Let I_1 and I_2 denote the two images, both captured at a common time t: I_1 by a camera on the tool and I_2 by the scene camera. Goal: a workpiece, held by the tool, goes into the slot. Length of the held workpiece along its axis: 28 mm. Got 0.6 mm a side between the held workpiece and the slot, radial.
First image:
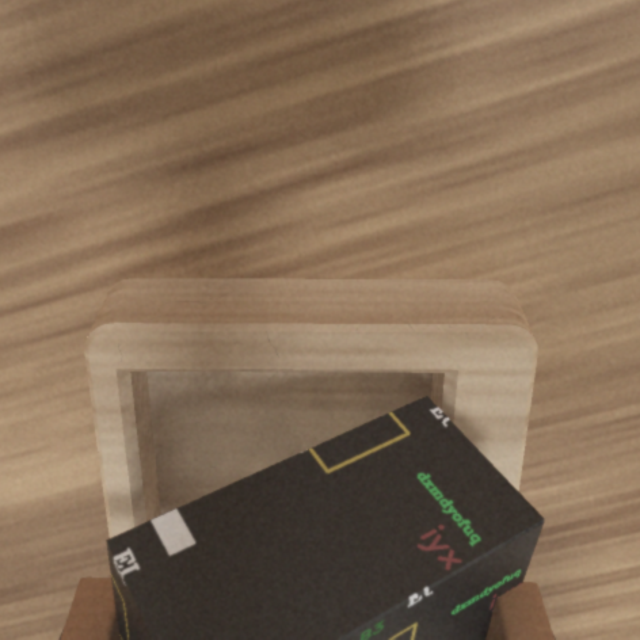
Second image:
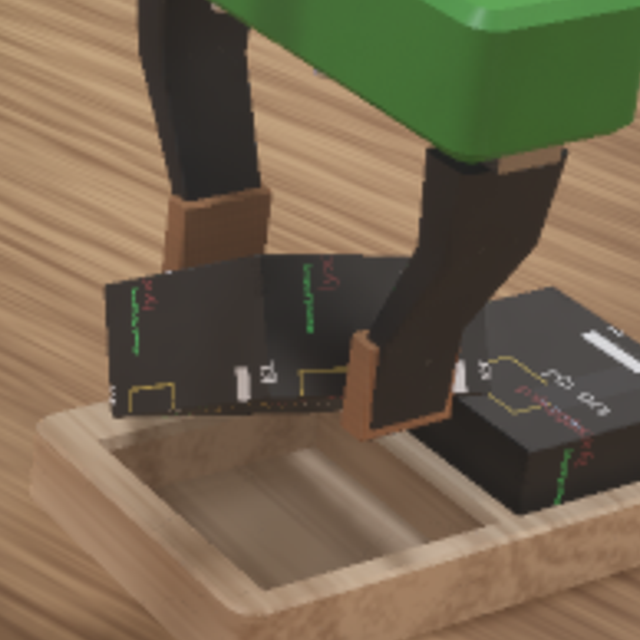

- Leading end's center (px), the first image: (275, 566)
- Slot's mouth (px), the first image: (288, 500)
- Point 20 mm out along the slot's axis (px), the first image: (285, 584)
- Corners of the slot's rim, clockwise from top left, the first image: (128, 377), (446, 379), (427, 606), (153, 605)
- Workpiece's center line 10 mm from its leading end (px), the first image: (306, 615)
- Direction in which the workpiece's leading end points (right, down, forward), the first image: [-0.53, -0.52, 0.68]
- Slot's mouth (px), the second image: (296, 480)
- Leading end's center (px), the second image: (298, 406)
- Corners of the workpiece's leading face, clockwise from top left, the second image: (111, 418), (270, 399), (491, 393), (323, 412)
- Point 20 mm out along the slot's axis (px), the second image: (307, 397)
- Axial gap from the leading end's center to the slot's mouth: 19.5 mm
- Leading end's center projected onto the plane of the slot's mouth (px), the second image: (287, 488)
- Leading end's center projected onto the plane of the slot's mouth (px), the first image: (279, 486)
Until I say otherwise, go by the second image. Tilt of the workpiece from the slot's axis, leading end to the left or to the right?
Right
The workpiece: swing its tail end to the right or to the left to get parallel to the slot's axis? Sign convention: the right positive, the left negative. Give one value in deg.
12
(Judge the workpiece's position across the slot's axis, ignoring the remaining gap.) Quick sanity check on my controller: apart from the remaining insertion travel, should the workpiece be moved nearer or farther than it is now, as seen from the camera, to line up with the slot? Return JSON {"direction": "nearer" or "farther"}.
{"direction": "farther"}
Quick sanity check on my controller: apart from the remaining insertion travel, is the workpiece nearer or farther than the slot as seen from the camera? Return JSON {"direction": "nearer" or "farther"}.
{"direction": "nearer"}
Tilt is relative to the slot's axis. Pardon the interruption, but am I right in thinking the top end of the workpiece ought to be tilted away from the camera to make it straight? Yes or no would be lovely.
No
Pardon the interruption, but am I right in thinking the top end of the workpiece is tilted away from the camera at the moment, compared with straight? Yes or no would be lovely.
Yes
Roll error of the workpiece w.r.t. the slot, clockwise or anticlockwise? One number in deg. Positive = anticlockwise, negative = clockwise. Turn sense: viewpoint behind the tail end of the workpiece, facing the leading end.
0
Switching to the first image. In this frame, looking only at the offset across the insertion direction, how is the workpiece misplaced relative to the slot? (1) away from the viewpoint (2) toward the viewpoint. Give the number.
2
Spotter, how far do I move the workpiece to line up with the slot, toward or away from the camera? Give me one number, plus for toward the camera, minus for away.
-3.4 mm
